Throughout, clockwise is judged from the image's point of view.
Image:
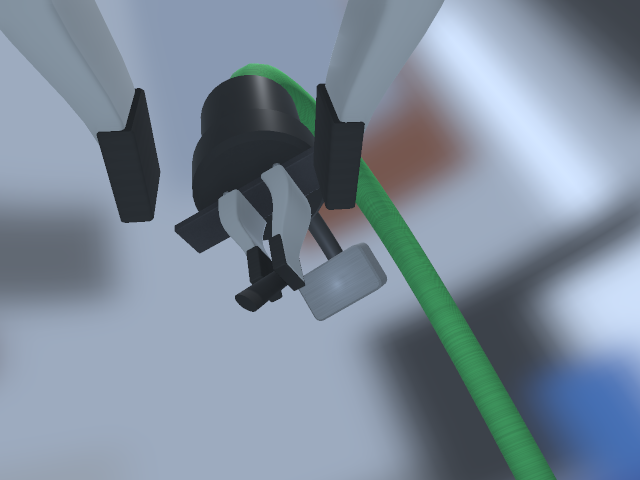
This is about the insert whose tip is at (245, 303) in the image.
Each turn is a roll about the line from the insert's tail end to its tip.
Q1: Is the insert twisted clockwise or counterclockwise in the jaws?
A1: counterclockwise

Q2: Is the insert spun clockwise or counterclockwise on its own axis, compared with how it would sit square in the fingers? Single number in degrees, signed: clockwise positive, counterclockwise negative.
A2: -29
